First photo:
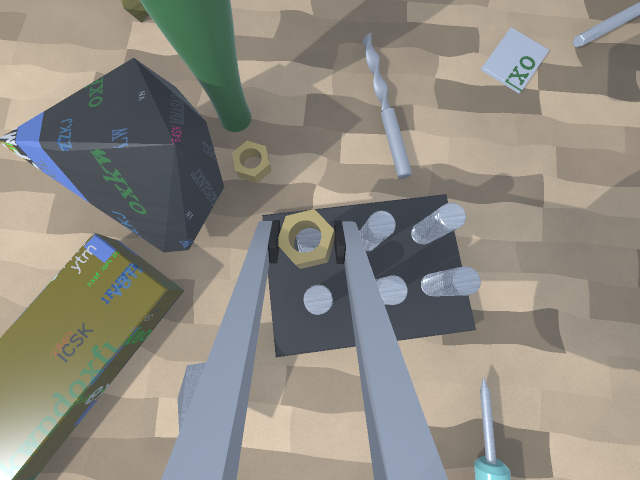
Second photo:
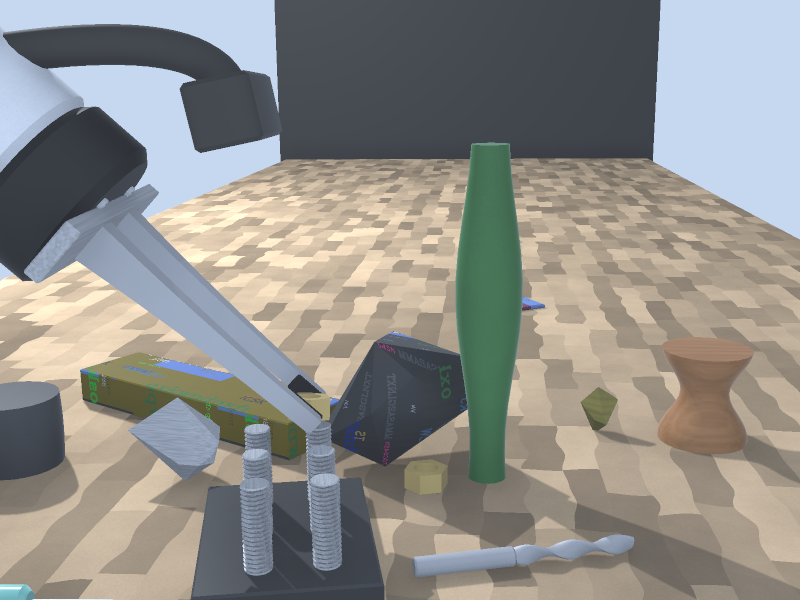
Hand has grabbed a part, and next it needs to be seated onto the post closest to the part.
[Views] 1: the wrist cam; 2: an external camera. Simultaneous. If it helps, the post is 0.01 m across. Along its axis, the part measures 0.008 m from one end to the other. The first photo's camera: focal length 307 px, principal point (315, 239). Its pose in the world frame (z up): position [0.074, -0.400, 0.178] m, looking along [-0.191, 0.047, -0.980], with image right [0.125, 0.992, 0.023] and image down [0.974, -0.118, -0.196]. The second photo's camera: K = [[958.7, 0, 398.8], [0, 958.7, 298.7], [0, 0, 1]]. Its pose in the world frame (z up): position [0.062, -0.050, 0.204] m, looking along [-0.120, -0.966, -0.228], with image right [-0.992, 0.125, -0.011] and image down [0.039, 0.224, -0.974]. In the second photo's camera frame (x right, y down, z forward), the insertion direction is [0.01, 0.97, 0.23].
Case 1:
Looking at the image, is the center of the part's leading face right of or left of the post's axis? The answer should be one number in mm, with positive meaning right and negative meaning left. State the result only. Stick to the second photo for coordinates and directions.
-4.1
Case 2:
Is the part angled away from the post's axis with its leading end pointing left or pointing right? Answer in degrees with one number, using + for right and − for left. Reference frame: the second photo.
-4
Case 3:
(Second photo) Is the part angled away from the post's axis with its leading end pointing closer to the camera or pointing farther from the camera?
Closer
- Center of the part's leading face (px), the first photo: (309, 242)
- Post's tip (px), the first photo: (309, 232)
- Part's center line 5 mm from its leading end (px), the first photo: (306, 239)
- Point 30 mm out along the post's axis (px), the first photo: (310, 206)
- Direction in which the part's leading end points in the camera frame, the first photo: [0.14, 0.24, 0.96]
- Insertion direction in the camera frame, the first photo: [-0.02, 0.20, 0.98]
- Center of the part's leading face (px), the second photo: (307, 418)
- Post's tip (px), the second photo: (318, 424)
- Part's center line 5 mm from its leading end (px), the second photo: (307, 405)
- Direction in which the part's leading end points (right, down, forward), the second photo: [-0.04, 1.00, 0.06]
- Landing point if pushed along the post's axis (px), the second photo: (307, 424)
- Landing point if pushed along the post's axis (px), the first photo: (309, 244)
